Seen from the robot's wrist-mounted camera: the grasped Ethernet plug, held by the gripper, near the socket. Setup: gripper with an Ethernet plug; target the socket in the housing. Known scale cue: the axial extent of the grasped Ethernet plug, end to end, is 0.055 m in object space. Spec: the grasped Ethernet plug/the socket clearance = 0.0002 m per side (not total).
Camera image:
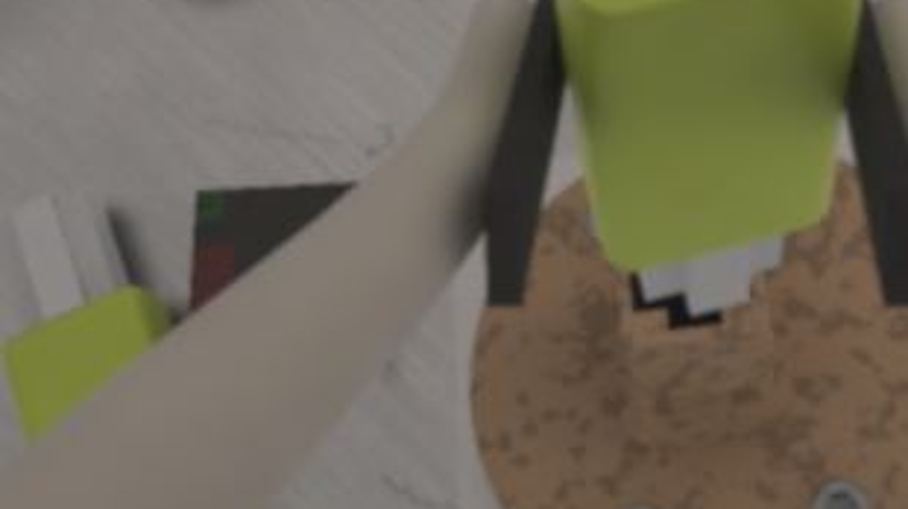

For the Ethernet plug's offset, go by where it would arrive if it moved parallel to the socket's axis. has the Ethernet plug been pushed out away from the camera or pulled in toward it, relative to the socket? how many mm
pulled in toward the camera, 7.6 mm
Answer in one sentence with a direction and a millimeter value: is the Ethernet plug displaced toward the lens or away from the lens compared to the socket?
It is displaced 7.6 mm toward the lens.
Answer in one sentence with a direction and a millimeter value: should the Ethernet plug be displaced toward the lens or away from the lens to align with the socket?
It should be displaced 7.6 mm away from the lens.
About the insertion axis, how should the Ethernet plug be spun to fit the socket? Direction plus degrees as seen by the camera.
CW 9°
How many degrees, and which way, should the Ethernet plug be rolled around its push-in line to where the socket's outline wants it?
9° clockwise.
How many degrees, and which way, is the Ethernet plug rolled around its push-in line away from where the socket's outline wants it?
9° counterclockwise.
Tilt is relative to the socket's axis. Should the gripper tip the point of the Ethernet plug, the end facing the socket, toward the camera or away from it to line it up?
Toward the camera
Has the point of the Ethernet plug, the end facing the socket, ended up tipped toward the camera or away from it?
Away from it
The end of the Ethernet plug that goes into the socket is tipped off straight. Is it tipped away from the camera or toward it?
away
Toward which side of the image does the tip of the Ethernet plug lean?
Left
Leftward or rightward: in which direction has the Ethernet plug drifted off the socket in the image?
Rightward
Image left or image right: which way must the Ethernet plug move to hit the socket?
Image left
